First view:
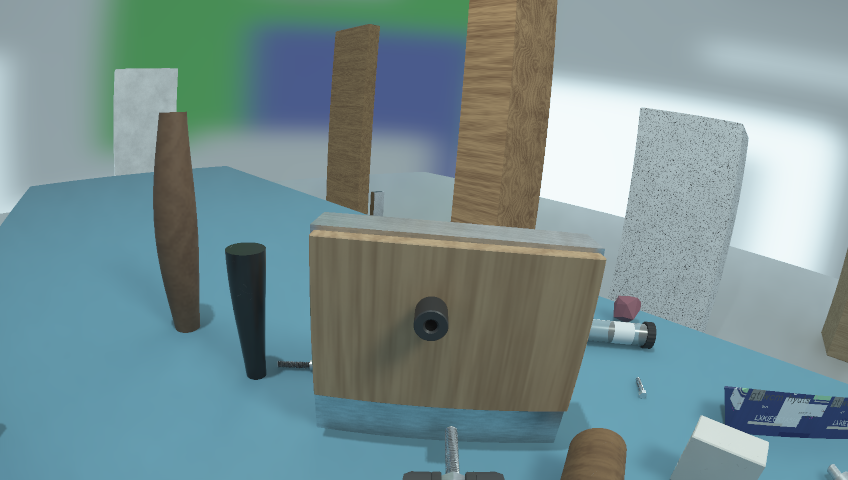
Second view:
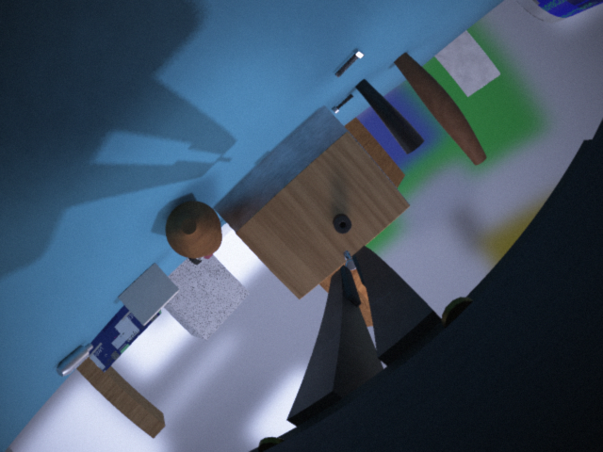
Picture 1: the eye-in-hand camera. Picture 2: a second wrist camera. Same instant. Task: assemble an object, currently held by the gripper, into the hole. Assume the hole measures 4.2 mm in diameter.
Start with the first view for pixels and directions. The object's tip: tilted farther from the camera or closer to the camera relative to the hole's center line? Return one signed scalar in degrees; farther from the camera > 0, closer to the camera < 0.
0
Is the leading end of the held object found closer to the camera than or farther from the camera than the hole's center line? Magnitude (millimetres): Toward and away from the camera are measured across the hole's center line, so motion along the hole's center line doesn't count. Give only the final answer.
0.2 mm farther
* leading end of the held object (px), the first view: (451, 430)
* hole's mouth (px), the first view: (431, 326)
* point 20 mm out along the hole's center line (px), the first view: (430, 357)
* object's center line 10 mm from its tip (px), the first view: (452, 460)
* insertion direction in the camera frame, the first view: [0.03, -0.27, 0.96]
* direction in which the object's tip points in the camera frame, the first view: [0.04, -0.27, 0.96]
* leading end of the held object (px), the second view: (346, 253)
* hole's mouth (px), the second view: (342, 225)
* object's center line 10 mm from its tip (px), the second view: (348, 259)
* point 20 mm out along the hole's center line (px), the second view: (346, 231)
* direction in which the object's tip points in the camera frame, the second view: [0.04, -0.19, 0.98]
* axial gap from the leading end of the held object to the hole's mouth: 52.6 mm
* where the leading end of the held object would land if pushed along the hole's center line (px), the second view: (337, 230)
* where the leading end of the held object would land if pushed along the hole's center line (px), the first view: (446, 326)
